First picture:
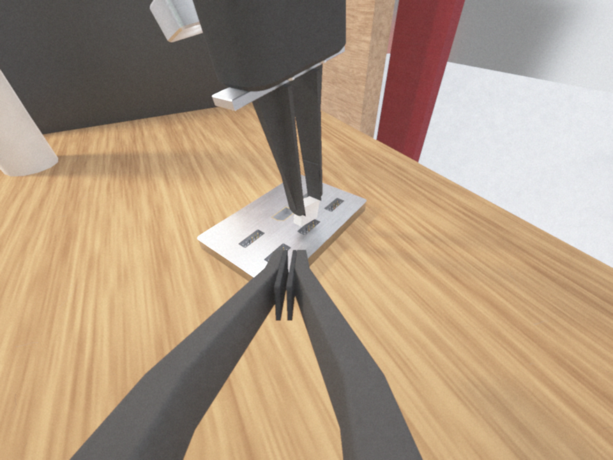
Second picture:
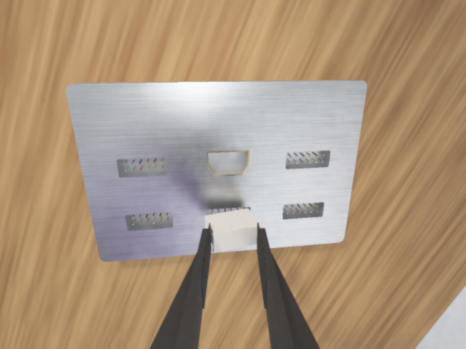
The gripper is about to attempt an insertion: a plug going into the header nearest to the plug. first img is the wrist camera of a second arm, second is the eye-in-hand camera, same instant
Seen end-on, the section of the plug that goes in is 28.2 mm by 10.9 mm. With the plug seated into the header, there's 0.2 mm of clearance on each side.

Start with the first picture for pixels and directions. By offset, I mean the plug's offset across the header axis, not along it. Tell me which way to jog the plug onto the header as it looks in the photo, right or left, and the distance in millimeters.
Right, 3.5 millimeters
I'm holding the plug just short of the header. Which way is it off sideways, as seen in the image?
Left.
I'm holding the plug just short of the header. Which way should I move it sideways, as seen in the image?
Right.
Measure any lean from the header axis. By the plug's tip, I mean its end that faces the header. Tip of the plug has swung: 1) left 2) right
1
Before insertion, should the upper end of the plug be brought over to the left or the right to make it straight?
left
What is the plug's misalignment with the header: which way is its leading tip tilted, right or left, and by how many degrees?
Left, 8 degrees
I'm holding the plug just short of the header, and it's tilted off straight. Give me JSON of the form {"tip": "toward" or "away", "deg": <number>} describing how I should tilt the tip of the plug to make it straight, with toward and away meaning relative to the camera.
{"tip": "away", "deg": 9}
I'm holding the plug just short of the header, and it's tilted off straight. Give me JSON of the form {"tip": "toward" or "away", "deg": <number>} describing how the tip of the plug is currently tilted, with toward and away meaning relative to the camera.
{"tip": "toward", "deg": 9}
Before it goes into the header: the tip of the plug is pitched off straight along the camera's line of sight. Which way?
Toward the lens
